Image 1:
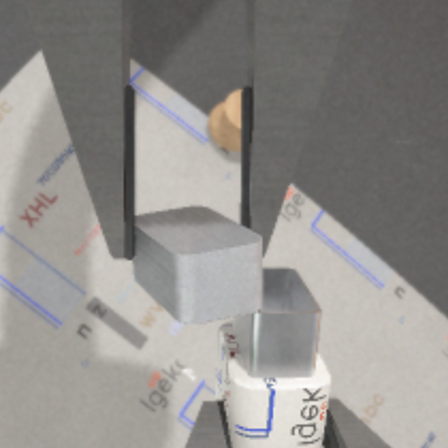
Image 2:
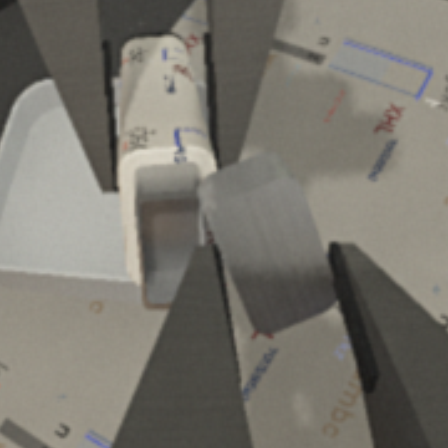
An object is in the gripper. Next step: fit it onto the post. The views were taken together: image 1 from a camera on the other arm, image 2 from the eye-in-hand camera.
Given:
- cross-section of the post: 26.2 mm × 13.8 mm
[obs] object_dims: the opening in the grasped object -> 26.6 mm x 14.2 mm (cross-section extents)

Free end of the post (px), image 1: x=276, y=288
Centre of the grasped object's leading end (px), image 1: x=195, y=291
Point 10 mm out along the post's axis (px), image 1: x=279, y=242
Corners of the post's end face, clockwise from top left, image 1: x=234, y=267, x=294, y=267, x=324, y=313, x=253, y=313
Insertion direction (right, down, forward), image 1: [-0.02, 0.90, 0.43]
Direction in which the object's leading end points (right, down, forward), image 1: [0.06, 0.90, 0.44]
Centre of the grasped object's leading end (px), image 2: x=260, y=228
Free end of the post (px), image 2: x=173, y=252
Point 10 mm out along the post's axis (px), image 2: x=176, y=278
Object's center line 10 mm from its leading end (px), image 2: x=272, y=252
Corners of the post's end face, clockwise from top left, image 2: x=133, y=194, x=205, y=189, x=211, y=306, x=143, y=311
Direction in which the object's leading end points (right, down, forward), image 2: [-0.12, -0.39, 0.91]
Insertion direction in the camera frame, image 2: [-0.04, -0.40, 0.92]
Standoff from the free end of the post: 1.2 mm
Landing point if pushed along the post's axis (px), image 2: x=259, y=225
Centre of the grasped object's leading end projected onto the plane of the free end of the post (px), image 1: x=195, y=297
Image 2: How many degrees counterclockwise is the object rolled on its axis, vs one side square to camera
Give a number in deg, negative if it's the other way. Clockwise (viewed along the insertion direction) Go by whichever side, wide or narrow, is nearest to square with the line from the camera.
-5
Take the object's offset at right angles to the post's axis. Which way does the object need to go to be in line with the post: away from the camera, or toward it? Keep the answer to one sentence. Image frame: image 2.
It needs to go away from the camera.
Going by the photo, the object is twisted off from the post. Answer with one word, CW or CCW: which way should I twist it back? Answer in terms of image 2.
CW
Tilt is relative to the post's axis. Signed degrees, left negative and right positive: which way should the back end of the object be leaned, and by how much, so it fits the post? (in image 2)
-5°
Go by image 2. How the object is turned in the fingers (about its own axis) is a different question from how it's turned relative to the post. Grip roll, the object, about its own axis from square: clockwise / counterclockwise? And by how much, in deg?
23 deg counterclockwise
